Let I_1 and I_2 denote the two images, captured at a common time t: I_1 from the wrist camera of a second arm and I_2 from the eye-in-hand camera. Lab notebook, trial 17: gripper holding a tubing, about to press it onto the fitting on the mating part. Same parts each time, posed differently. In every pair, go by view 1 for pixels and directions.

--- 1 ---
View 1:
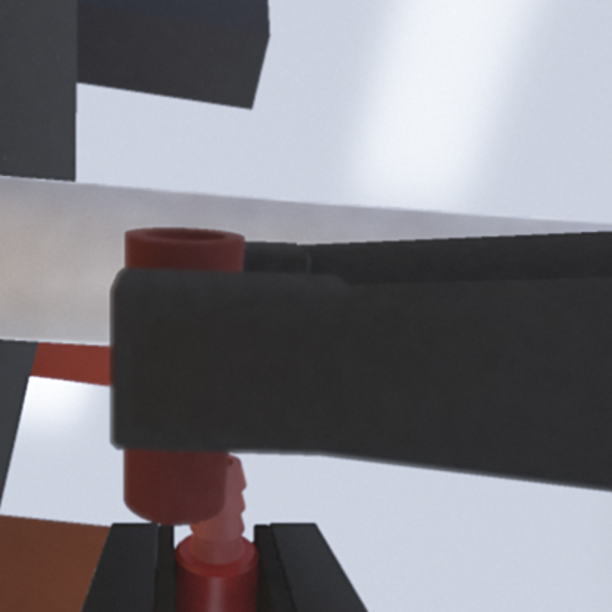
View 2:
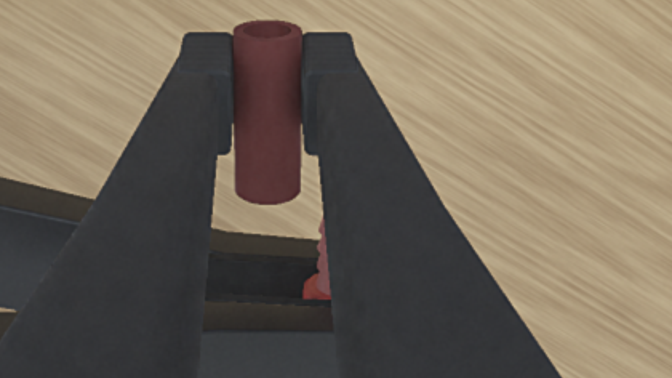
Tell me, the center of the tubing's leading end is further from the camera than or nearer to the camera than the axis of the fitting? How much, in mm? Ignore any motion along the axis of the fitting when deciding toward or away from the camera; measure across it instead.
11.7 mm nearer
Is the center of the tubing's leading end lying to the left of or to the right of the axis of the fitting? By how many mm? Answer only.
4.9 mm left
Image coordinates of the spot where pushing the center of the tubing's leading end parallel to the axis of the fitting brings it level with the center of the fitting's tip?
(174, 508)
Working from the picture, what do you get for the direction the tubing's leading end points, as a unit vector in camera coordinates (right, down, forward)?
[-0.03, 0.93, 0.37]

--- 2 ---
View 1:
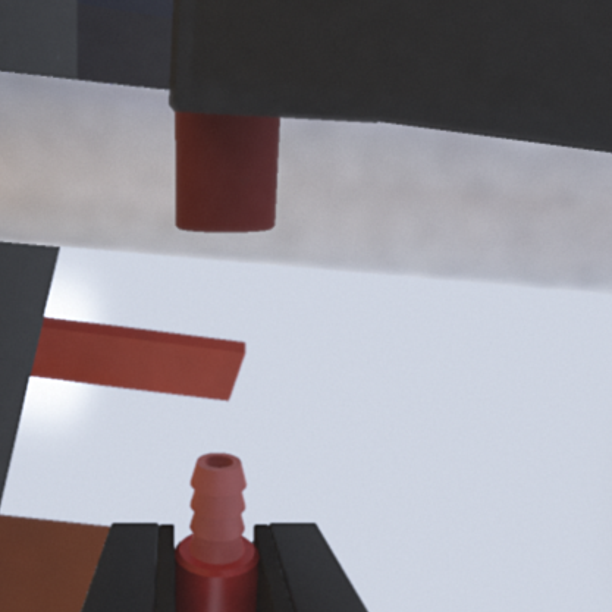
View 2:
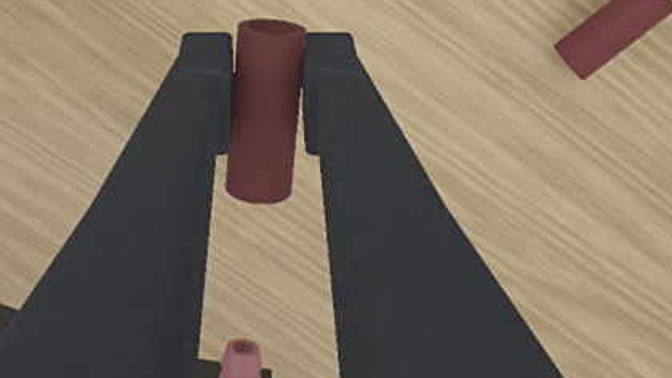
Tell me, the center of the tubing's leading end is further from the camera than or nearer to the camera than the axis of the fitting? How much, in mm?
0.2 mm further
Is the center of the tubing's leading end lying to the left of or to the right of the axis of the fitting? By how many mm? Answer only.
0.0 mm
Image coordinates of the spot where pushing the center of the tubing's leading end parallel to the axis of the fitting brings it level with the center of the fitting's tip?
(218, 461)
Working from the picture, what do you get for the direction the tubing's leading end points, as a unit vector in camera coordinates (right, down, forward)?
[0.00, 0.94, 0.34]

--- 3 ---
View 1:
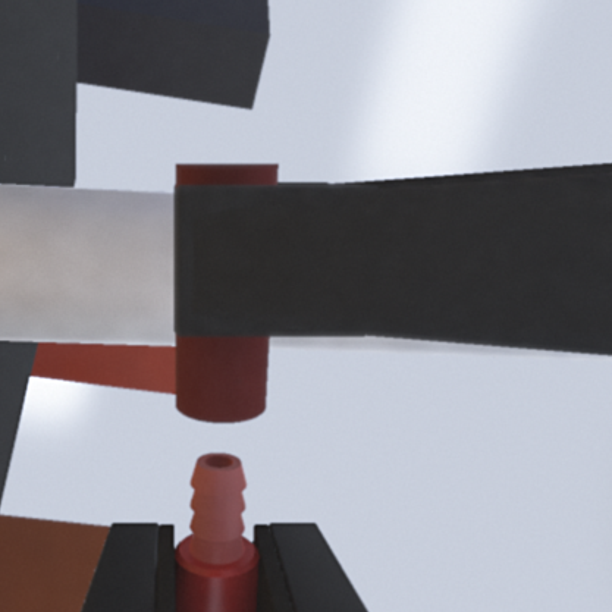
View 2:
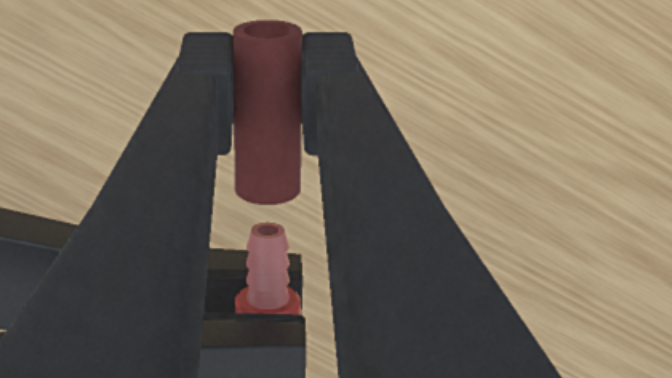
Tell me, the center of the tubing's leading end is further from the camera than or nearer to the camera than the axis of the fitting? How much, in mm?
0.0 mm
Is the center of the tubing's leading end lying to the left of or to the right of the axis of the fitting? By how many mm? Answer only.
0.0 mm
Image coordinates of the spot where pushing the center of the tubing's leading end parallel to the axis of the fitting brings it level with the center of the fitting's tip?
(218, 461)
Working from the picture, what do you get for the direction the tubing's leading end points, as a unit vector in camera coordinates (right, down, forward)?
[0.00, 0.94, 0.34]

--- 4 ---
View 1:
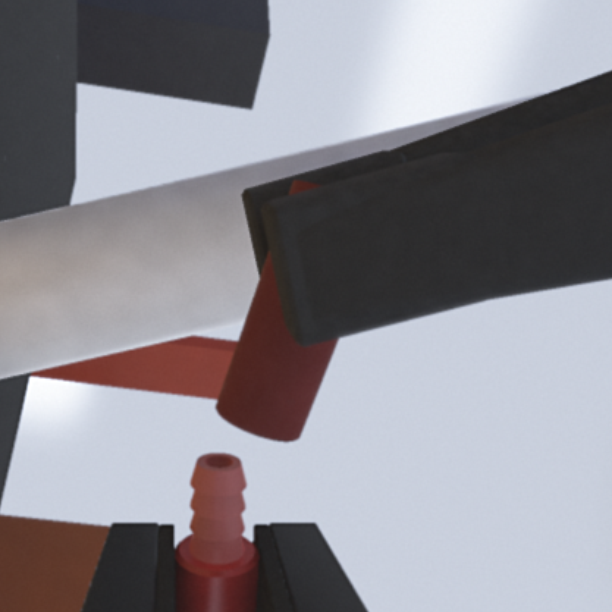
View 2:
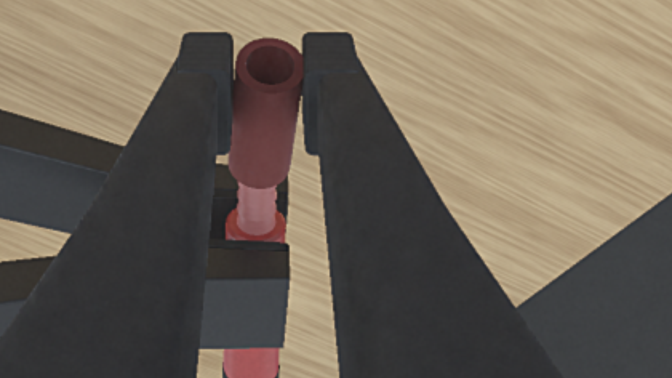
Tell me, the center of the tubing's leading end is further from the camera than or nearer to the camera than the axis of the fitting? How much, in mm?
0.6 mm further
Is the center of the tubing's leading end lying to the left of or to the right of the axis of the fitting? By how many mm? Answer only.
4.3 mm right
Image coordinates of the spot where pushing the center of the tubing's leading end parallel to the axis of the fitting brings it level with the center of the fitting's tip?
(255, 461)
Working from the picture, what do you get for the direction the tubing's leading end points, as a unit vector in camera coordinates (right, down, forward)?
[-0.30, 0.91, 0.29]

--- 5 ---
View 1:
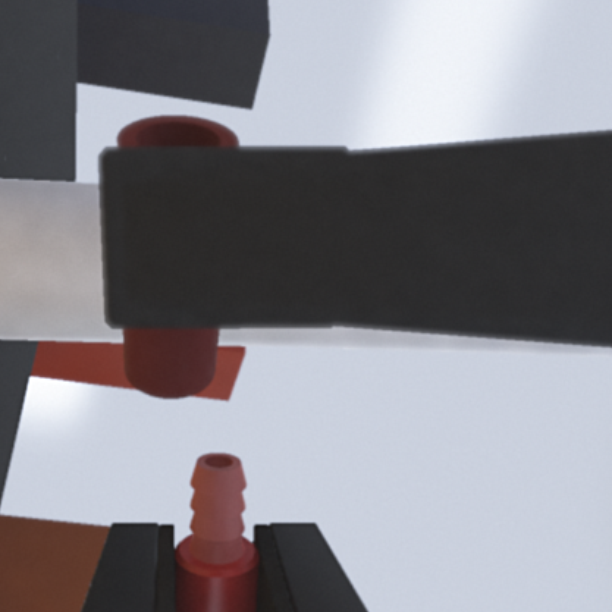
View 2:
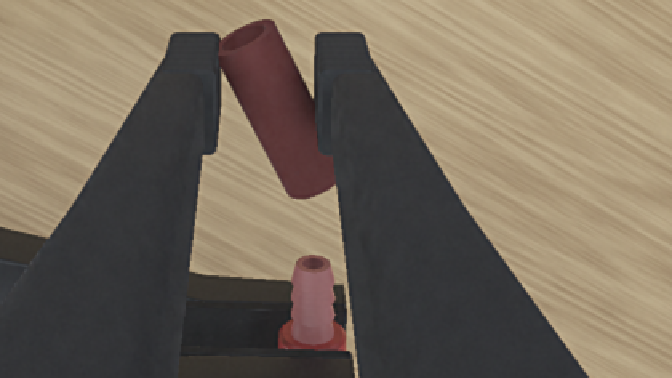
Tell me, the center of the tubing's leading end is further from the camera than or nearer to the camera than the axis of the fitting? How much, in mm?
0.5 mm further
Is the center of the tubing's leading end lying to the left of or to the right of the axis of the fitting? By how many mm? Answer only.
6.0 mm left
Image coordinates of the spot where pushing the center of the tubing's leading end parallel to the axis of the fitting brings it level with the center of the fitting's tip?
(169, 459)
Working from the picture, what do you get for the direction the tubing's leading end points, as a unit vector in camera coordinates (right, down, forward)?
[-0.03, 0.70, 0.71]
